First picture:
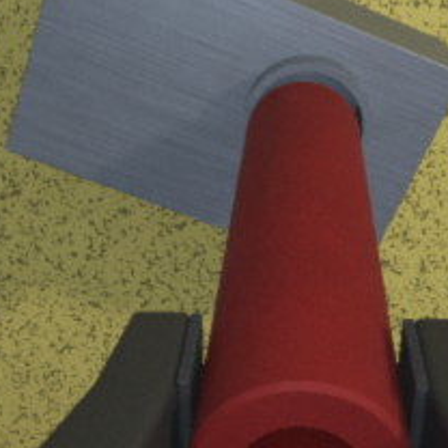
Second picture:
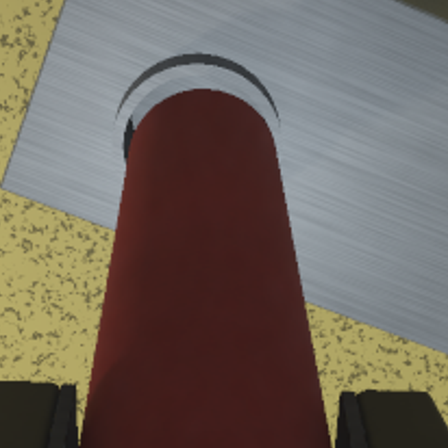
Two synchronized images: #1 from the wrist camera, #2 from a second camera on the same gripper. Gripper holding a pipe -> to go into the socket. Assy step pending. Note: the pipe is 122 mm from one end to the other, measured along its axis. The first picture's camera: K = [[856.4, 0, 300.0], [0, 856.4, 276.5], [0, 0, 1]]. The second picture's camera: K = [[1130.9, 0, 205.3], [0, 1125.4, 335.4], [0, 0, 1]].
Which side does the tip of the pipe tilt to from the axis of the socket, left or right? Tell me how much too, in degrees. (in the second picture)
0°
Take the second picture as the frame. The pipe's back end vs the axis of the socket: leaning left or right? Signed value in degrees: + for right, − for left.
0
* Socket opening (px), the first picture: x=307, y=127
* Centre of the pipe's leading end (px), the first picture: x=302, y=136
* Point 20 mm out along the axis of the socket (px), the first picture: x=307, y=155
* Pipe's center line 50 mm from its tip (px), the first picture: x=302, y=224
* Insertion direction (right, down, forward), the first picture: [0.00, -0.48, 0.88]
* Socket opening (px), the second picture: x=197, y=148
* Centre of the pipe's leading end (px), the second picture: x=202, y=161
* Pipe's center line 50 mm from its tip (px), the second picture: x=203, y=272
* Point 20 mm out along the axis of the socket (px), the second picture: x=196, y=185
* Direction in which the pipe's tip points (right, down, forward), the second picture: [-0.01, -0.47, 0.88]
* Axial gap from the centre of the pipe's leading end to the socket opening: 7 mm
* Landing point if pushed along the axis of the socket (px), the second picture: x=202, y=148
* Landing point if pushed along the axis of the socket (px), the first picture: x=302, y=127
